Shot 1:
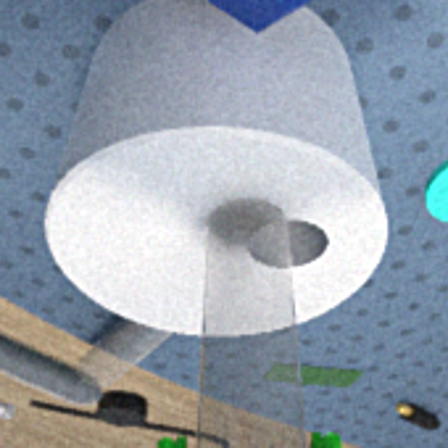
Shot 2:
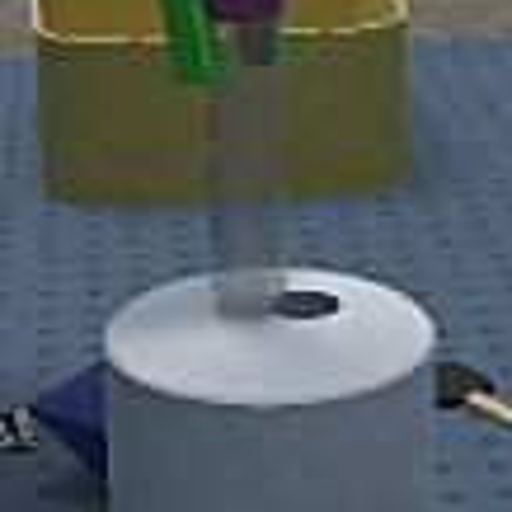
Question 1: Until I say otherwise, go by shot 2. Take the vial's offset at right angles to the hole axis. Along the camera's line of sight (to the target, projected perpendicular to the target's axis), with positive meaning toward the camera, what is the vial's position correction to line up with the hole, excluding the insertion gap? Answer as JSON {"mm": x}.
{"mm": -1.3}
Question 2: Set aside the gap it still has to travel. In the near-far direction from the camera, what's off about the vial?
It's too near the camera.
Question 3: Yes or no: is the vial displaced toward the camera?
Yes
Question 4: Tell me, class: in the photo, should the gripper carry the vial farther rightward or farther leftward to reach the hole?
It should carry it farther rightward.
